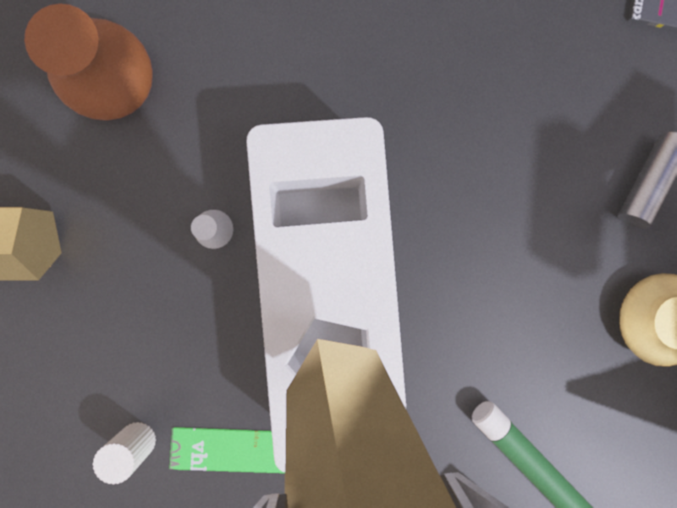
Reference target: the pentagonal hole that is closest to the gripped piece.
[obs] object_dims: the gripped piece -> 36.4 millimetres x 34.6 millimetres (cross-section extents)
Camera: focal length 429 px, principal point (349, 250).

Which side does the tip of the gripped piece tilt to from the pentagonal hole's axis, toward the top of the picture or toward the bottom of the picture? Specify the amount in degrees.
Up, 9°
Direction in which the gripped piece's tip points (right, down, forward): [-0.14, -0.17, 0.98]

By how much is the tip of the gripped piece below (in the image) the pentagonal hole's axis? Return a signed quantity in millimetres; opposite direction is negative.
0.2
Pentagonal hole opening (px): (332, 360)
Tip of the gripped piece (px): (337, 383)

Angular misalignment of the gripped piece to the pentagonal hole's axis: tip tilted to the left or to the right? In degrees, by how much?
Left, 5°

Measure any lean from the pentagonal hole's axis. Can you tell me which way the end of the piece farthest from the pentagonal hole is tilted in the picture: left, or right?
Right
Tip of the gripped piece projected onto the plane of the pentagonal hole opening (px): (335, 360)
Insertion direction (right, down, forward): [-0.05, -0.01, 1.00]

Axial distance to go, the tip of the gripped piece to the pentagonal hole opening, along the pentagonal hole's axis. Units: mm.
Hard to tell from nearly end-on: probably 18 to 39 mm. A side view would help.
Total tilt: 11°
